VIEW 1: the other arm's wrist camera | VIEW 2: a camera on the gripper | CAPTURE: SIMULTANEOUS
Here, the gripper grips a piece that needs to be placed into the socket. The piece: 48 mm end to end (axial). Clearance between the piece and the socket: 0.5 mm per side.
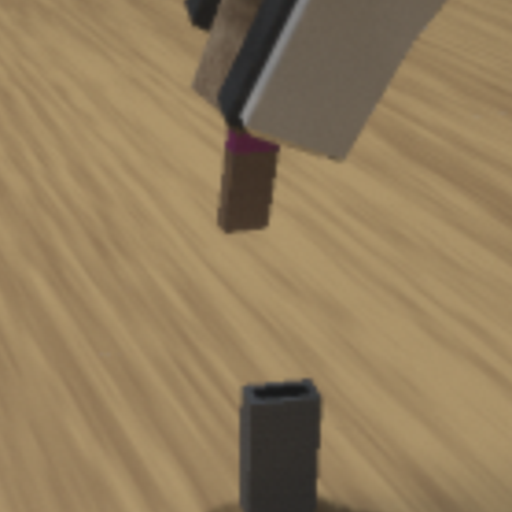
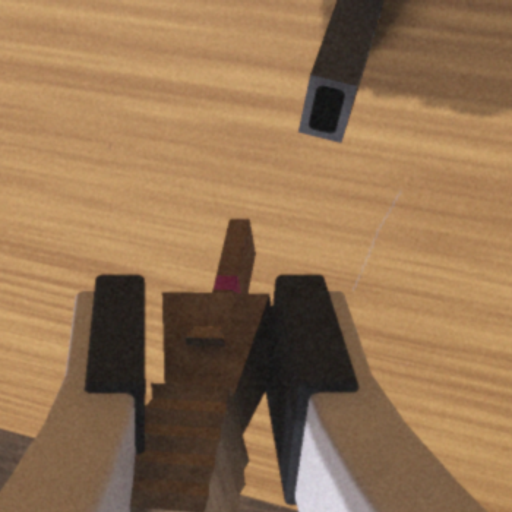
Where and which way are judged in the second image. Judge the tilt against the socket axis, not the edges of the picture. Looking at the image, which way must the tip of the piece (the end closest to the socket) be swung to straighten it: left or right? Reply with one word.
right

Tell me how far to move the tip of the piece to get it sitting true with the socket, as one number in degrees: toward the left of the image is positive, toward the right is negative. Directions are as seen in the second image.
-6°

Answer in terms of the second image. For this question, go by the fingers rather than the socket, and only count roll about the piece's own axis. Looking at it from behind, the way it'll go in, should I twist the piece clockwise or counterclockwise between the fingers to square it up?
clockwise

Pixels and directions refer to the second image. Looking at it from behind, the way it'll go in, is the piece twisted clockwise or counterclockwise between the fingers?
counterclockwise

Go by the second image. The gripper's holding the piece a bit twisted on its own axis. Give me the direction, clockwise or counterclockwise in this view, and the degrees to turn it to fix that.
Clockwise, 13°

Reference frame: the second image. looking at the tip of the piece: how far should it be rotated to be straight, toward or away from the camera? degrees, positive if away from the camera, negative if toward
-6°

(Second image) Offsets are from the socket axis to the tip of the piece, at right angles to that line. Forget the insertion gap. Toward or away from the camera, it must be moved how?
Toward the camera

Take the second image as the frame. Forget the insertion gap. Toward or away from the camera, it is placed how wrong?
Too far away from the camera

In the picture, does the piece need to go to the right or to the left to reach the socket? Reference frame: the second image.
It needs to go to the right.

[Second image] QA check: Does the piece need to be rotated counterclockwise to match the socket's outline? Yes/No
No
